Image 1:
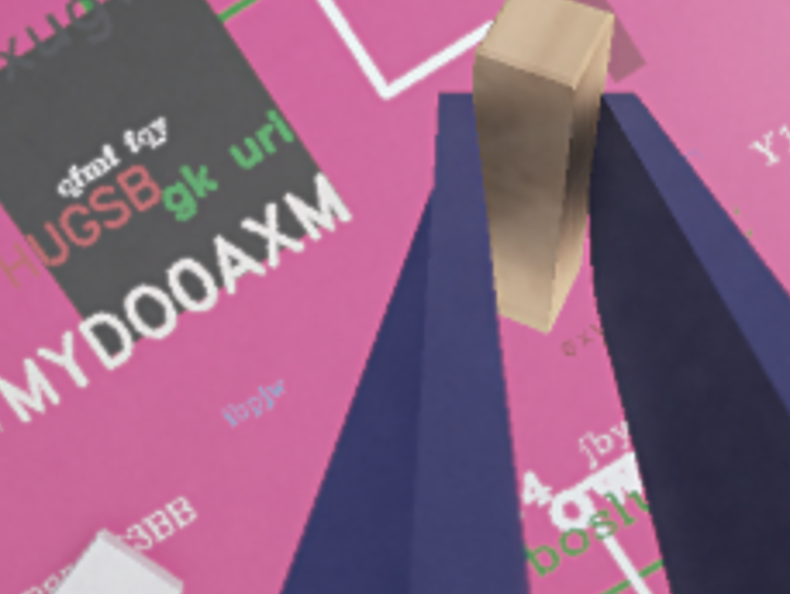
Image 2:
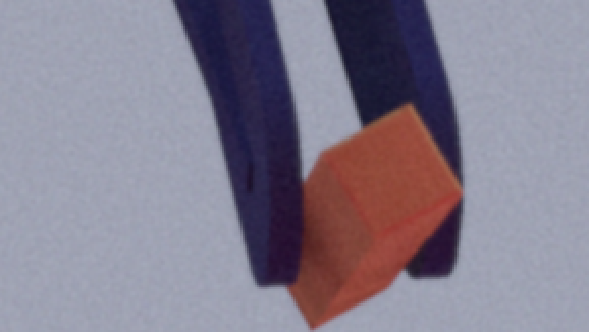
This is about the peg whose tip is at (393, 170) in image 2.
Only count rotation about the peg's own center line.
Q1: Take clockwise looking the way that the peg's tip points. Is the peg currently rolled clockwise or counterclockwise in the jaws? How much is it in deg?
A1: 25.2° clockwise

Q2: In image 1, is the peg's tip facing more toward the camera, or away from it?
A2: away

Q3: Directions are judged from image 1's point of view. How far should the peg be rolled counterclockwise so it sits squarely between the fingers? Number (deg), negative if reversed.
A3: +25.2
